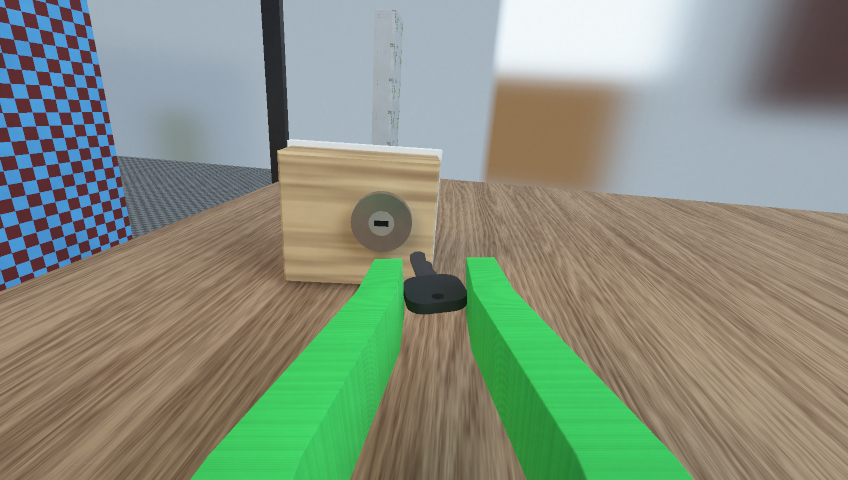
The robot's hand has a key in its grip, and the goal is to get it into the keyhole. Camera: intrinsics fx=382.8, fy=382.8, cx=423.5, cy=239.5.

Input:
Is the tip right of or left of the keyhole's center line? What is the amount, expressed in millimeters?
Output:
right, 18 mm

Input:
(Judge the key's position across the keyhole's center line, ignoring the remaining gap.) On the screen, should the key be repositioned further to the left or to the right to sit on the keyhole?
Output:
It should be repositioned further to the left.

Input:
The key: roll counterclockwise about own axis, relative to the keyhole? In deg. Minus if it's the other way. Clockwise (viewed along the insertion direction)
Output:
+5

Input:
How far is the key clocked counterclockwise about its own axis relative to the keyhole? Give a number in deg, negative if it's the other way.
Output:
+5

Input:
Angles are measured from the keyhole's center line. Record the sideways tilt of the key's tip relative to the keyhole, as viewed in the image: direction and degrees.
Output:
Left, 8°

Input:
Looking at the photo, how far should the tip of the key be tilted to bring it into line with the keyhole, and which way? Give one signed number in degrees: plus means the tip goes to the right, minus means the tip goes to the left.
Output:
8°

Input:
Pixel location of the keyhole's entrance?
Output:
(381, 223)

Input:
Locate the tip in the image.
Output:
(417, 254)

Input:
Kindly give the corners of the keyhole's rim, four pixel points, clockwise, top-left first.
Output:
(374, 220), (388, 221), (388, 226), (374, 226)

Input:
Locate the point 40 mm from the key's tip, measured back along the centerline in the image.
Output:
(437, 300)

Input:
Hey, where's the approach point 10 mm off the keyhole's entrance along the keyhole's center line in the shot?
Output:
(379, 229)

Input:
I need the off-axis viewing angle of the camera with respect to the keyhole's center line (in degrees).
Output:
18°

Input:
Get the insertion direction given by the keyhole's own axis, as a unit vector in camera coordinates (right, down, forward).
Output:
[-0.03, -0.33, 0.94]

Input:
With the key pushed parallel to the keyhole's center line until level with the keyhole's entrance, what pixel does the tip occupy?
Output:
(416, 226)

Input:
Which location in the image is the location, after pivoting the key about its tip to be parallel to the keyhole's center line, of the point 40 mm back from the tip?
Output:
(419, 300)
